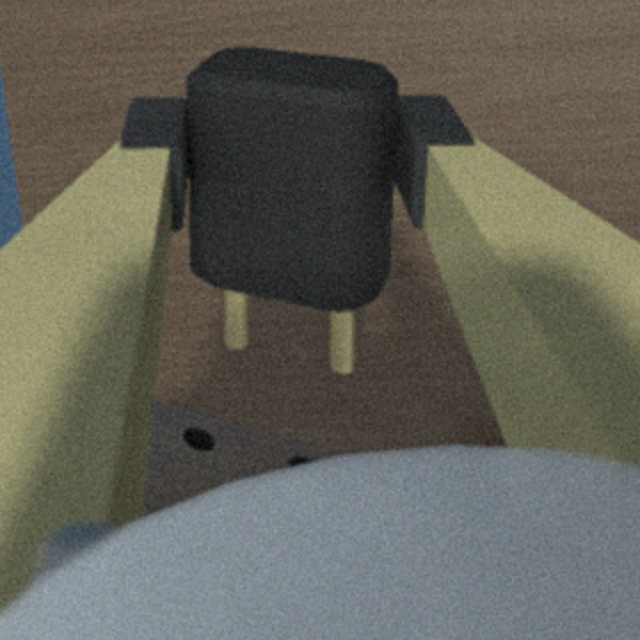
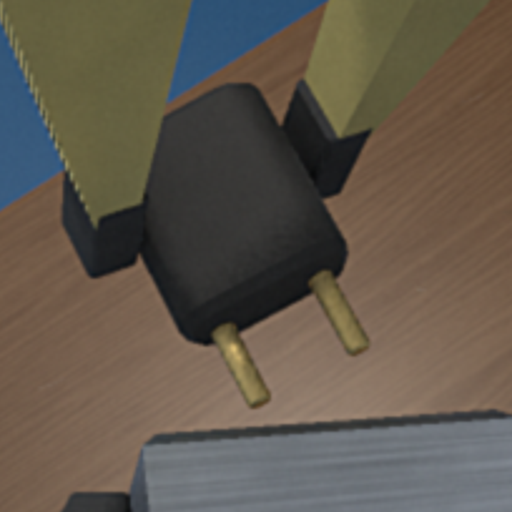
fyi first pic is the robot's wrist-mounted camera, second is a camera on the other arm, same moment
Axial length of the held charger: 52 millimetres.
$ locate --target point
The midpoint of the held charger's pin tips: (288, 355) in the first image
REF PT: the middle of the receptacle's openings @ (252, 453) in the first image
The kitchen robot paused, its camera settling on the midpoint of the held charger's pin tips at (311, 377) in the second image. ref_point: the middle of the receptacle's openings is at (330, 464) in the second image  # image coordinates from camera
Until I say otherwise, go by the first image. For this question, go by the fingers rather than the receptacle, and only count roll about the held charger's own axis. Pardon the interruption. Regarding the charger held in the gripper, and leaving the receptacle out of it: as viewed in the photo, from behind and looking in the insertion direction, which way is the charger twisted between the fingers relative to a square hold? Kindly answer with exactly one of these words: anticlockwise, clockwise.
clockwise
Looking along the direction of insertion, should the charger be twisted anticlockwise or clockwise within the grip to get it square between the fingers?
anticlockwise
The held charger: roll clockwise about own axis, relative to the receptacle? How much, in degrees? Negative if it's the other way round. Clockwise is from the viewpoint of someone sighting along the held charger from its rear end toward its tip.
22
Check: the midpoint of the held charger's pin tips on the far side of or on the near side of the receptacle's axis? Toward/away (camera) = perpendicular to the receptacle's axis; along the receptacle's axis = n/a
far side
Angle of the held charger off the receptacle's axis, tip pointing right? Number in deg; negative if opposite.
18
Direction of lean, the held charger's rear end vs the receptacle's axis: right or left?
left
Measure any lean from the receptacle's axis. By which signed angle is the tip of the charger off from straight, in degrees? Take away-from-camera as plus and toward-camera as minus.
+6°
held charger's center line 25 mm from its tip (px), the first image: (289, 223)
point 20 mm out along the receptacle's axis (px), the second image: (310, 349)
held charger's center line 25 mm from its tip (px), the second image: (245, 255)
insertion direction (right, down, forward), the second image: [0.15, 0.92, -0.36]
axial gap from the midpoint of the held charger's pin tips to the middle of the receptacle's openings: 17 mm
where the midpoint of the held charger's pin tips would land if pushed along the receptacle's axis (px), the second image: (328, 472)
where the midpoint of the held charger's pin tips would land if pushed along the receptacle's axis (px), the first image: (256, 436)
